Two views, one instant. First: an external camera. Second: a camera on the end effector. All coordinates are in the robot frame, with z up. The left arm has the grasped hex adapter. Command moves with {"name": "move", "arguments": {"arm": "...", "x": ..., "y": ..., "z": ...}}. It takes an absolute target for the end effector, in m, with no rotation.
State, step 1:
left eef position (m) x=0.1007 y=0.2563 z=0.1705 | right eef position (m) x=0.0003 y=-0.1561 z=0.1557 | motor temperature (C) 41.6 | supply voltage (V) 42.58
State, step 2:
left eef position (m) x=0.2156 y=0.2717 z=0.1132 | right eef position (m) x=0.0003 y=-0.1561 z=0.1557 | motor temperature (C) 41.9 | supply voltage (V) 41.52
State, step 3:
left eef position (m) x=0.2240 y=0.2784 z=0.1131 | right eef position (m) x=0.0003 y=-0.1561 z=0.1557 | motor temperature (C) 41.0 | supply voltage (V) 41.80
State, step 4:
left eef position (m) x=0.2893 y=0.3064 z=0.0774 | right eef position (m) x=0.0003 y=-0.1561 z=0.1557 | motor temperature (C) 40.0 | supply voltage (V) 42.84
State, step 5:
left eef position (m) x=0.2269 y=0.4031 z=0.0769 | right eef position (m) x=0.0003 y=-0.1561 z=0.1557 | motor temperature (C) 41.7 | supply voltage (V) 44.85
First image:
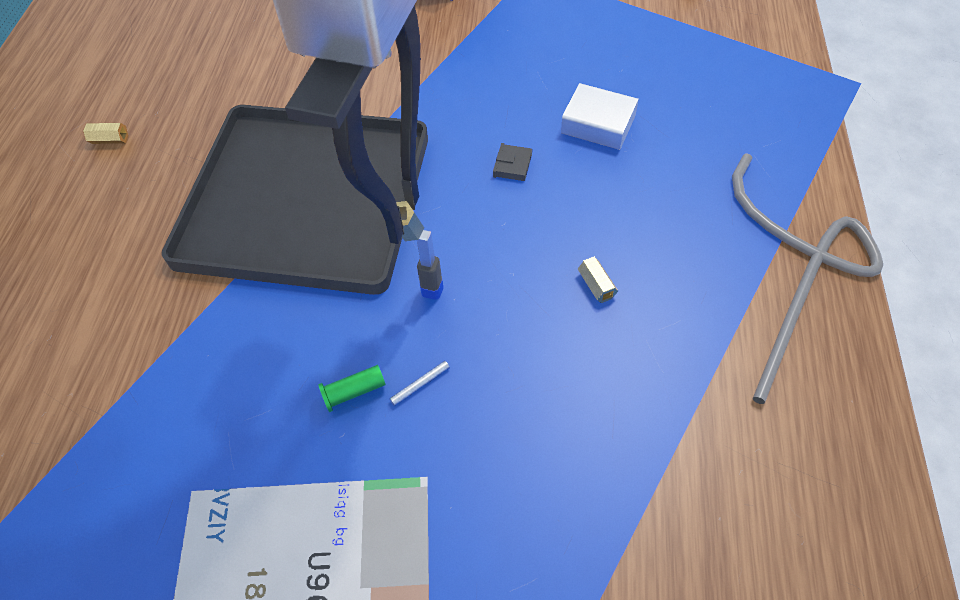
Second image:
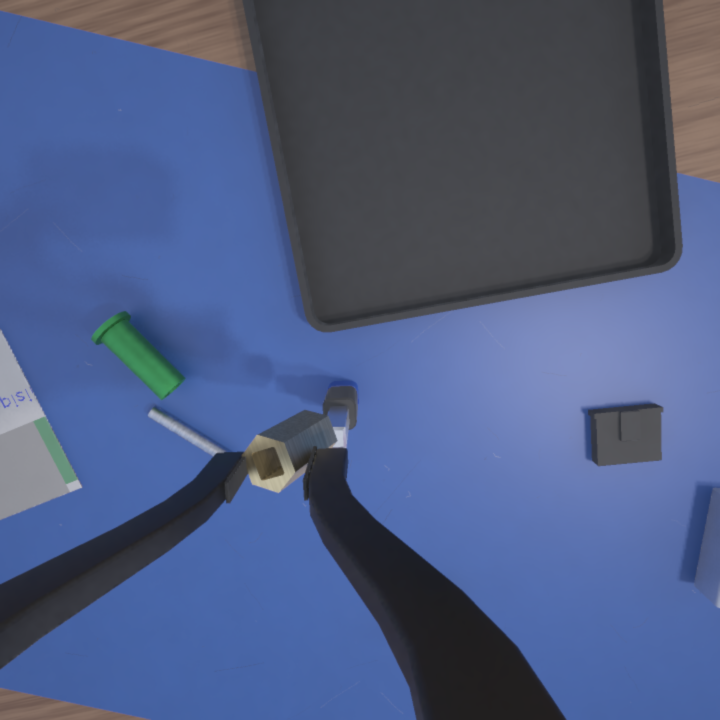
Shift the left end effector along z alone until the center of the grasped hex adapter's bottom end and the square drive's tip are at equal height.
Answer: {"name": "move", "arguments": {"arm": "left", "x": 0.2269, "y": 0.4031, "z": 0.0688}}

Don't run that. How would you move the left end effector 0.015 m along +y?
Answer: {"name": "move", "arguments": {"arm": "left", "x": 0.2269, "y": 0.4181, "z": 0.0769}}
